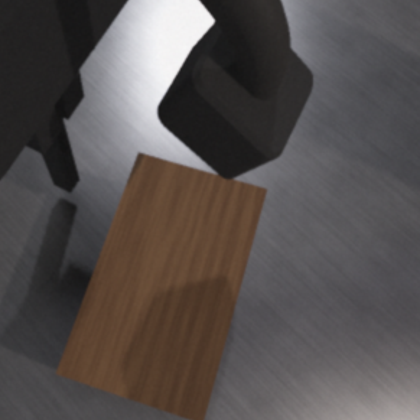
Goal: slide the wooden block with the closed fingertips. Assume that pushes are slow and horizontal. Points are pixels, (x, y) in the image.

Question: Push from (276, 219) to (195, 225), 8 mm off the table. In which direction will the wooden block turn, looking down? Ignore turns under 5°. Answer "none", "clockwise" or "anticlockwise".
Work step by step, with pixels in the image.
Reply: In the image, it goes mostly left.
The center of mass is at (164, 290). Projected to the push's height, it's at (162, 298).
The push's line passes above the center of mass.
Pushing left, above the center of mass, turns it counterclockwise.
Answer: anticlockwise
